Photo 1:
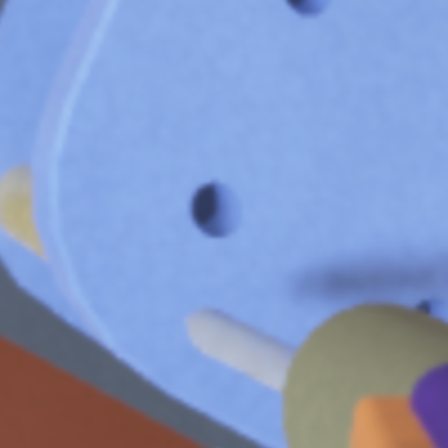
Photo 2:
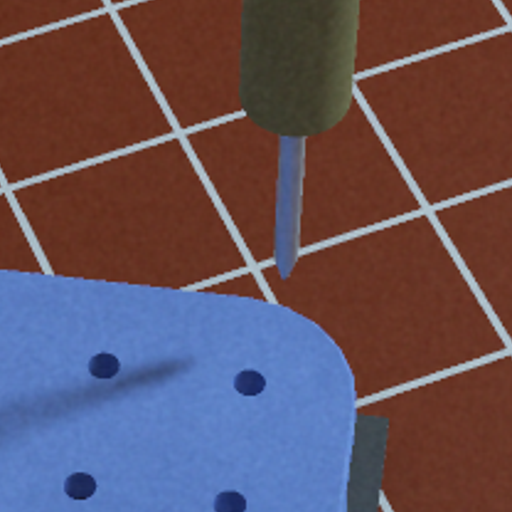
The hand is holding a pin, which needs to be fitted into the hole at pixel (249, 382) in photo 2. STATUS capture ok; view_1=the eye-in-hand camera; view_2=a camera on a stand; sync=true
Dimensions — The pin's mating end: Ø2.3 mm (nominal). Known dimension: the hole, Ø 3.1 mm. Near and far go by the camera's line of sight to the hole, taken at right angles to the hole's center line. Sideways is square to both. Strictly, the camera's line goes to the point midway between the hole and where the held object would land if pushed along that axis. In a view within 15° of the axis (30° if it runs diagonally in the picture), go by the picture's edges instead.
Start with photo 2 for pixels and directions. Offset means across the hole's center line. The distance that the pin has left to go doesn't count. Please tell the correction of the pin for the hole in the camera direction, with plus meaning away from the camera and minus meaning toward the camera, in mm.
-5.8 mm

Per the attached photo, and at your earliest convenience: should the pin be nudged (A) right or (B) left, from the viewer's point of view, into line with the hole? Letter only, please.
B

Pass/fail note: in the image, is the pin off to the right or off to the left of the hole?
Off to the right

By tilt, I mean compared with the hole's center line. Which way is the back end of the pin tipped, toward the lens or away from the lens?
Toward the lens
